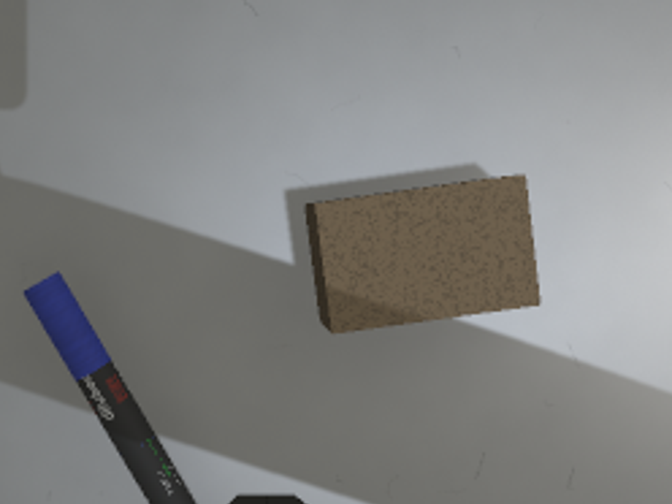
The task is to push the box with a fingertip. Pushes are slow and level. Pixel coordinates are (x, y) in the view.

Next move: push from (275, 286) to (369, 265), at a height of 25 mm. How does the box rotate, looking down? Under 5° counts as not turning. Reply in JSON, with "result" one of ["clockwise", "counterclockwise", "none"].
{"result": "none"}
